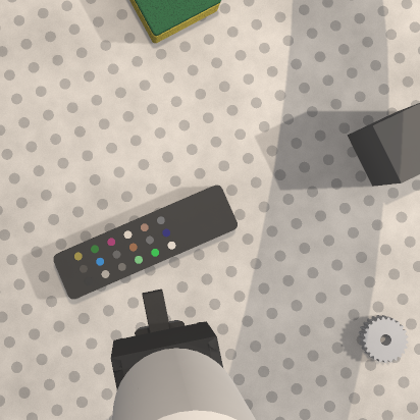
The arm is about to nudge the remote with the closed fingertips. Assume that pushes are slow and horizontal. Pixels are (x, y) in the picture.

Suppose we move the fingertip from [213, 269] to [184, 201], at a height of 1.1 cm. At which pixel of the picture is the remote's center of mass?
[145, 241]

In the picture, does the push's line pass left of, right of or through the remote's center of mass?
Right of it

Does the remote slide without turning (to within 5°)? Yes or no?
No
